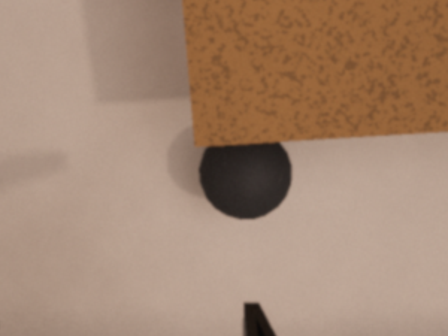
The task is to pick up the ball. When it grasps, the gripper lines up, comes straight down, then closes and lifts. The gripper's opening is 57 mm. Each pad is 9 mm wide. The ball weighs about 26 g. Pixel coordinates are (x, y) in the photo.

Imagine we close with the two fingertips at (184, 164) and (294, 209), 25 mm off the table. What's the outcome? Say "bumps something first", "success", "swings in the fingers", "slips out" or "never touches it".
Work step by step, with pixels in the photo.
Way in: clear.
The fingers overlap it by 18 mm from their tips.
Width at the pads: 41 mm
Once gripped, the pads press on it about 15° from head-on.
Weight: about 26 g
Center of mass: (245, 172), 7 mm horizontally from the middle of where it's gripped
The pads can hold that.
Answer: success
